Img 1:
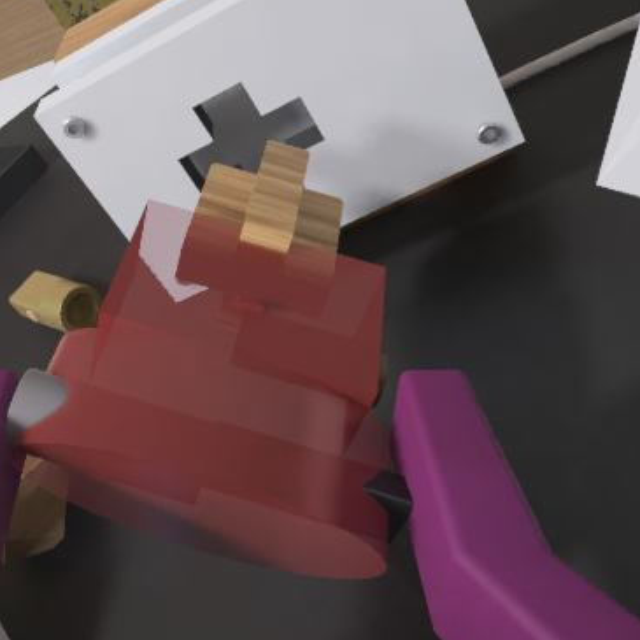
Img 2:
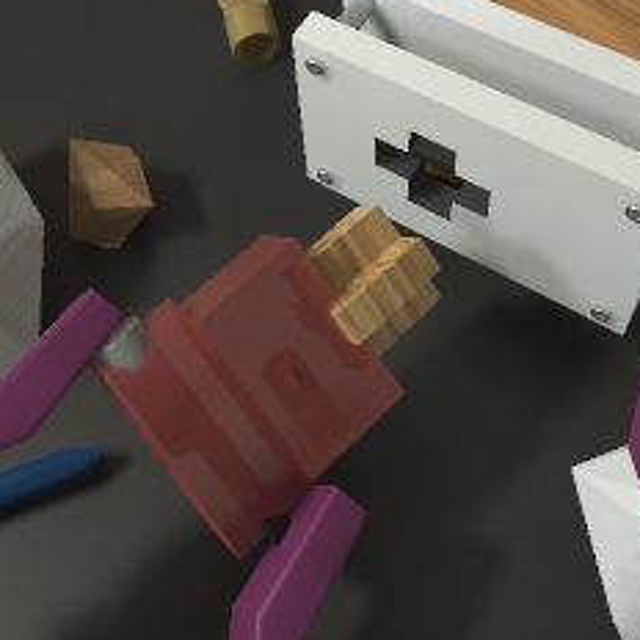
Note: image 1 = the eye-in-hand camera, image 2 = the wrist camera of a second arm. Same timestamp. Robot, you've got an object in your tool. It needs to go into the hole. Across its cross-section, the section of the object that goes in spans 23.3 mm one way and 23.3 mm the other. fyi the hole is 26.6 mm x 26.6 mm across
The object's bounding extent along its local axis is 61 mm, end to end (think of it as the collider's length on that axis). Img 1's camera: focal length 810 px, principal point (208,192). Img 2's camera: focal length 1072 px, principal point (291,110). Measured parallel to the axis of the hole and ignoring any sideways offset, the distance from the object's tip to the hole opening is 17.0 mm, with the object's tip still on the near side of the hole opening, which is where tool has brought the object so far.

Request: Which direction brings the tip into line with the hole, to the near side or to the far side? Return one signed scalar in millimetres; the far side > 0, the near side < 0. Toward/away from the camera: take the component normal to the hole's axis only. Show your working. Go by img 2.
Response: Img 2: tip at (401,249), hole at (430,177)
Img 1: tip at (273,195), hole at (250,149)
Let g be the gap along the axis, d the offset away from img 2's camera, and s the offset to the right in img 2
s ≈ 3.1 mm
In img 2 it looks 15.2 mm out along the axis: 0.87 g + 0.49 d = 15.2
In img 1 it looks 8.3 mm out along the axis: 0.47 g + 0.87 d - 0.13 s = 8.3
Solving: g = 17.0 mm, d = 0.8 mm
=> -0.8

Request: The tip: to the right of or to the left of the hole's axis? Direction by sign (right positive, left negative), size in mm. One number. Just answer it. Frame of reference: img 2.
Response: 3.1

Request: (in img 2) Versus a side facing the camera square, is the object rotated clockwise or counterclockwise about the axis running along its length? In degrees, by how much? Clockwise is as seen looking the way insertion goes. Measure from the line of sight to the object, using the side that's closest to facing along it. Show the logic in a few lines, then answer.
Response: Across its tip, its midline runs from (371,205) to (431,293)
Square to the camera, that would run from (364,208) to (439,292)
So it's rolled about 21° clockwise
=> 21° clockwise

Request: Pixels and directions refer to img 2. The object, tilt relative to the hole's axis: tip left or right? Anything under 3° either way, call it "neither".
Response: right

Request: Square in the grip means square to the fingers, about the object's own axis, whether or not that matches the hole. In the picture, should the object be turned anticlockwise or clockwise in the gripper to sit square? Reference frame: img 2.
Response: anticlockwise

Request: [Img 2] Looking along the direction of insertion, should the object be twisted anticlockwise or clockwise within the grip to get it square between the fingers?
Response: anticlockwise

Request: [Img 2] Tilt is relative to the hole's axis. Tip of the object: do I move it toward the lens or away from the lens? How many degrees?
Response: Away from the lens, 4°
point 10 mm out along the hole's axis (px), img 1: (253,175)
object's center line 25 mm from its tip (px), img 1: (247,296)
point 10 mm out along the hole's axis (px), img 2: (406,213)
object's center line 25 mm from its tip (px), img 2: (310,331)
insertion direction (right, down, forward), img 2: [0.54, -0.70, 0.46]
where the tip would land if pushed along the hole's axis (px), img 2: (442,187)
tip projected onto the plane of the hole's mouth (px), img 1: (267,149)
